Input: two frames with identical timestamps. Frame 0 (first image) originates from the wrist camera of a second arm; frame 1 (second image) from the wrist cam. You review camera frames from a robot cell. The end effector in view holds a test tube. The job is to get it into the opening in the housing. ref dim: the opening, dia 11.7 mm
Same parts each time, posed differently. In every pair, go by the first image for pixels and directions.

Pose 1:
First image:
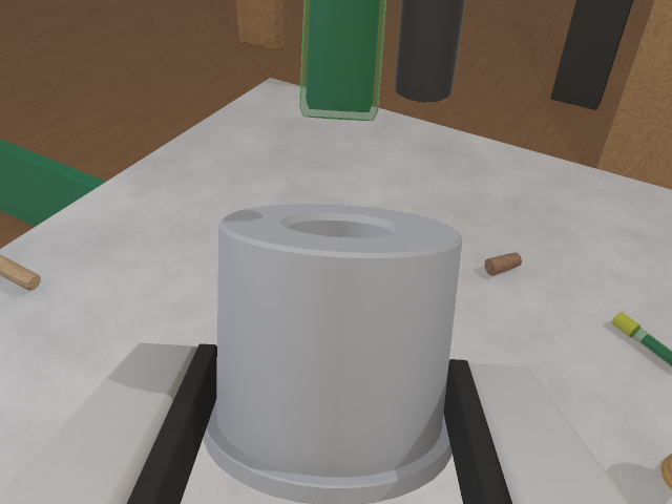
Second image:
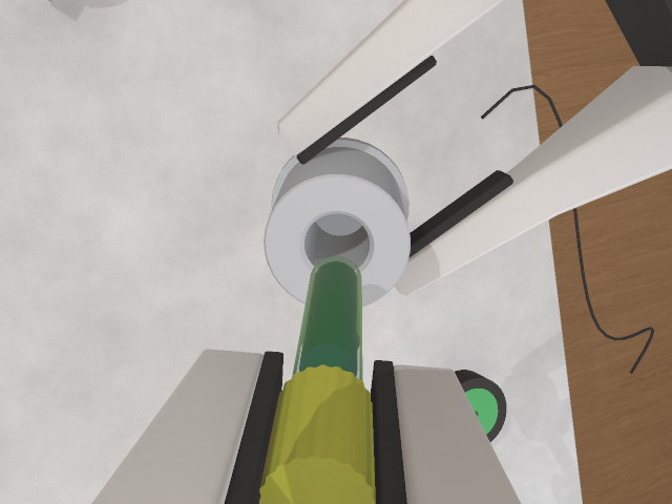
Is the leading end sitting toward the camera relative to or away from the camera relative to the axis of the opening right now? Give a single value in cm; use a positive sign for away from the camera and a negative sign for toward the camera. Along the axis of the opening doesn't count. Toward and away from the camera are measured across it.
0.04
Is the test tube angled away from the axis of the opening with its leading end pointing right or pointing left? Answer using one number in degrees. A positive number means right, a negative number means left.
-0.1
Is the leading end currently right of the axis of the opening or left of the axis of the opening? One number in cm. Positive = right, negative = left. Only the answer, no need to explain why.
-0.09

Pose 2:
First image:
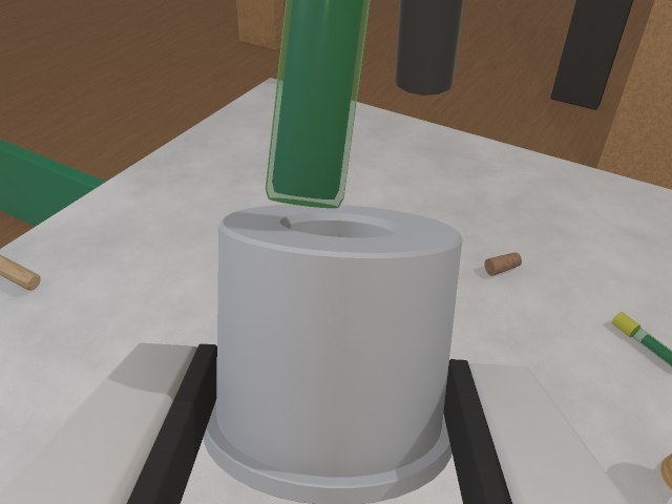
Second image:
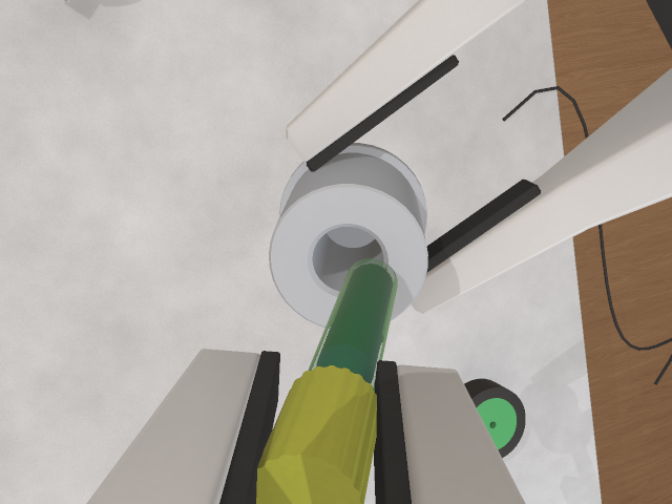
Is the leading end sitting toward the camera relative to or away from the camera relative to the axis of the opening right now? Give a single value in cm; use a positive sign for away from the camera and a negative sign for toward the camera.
-0.20
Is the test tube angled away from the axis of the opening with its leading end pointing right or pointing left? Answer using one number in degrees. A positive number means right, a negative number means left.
-4.1
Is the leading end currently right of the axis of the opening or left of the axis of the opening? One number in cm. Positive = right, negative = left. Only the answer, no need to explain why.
-0.41

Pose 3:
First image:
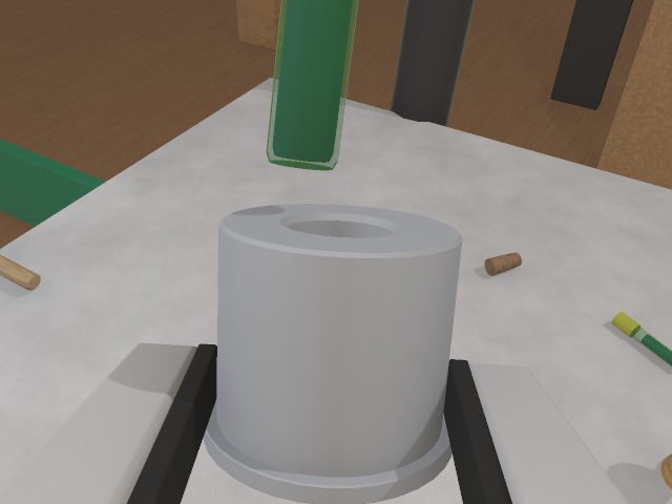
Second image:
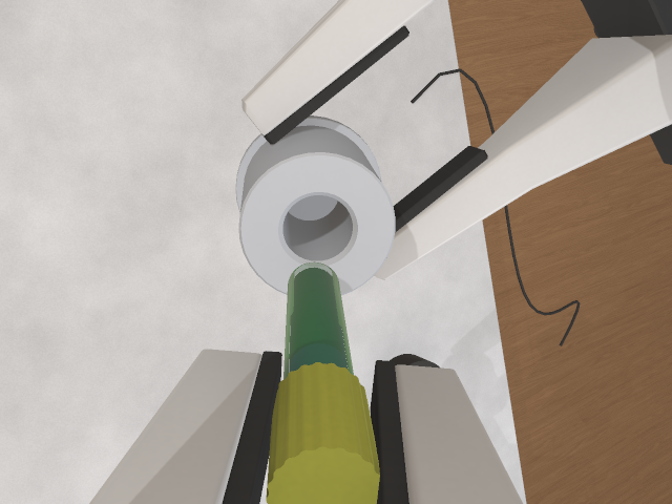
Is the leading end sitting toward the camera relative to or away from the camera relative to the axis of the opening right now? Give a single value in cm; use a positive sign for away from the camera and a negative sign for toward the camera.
0.54
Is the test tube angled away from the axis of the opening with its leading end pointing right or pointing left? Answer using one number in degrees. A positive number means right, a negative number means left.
-4.0
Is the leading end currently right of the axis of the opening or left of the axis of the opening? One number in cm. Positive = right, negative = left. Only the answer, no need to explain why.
-0.48

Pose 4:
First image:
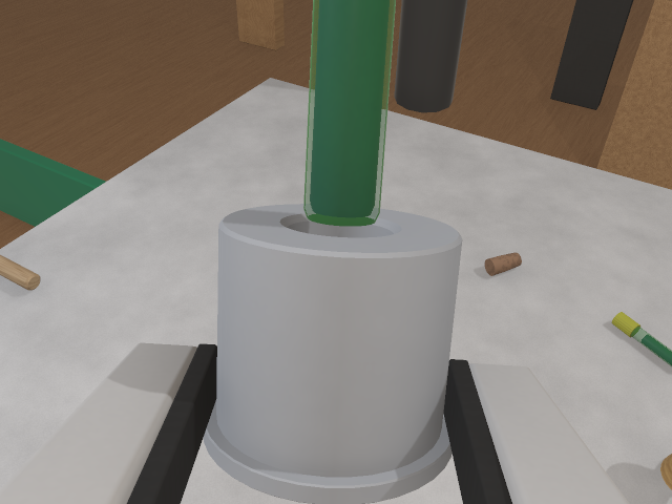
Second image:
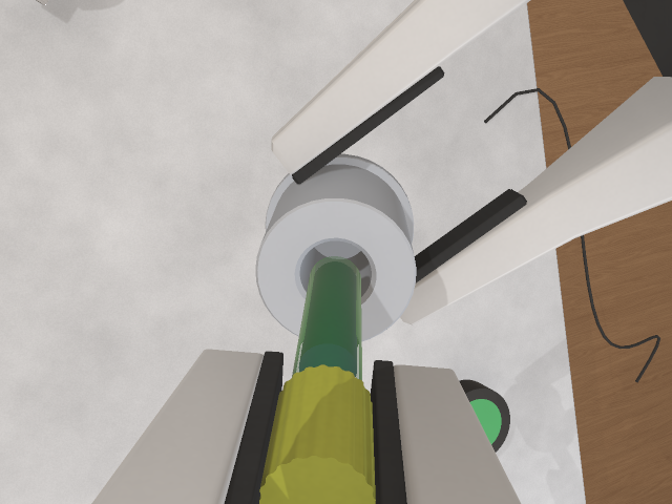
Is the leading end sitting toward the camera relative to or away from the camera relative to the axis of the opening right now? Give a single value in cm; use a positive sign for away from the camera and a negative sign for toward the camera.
0.00
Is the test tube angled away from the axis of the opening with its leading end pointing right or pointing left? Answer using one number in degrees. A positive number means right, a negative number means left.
0.0
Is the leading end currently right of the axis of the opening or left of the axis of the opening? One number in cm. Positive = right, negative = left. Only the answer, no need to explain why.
0.00
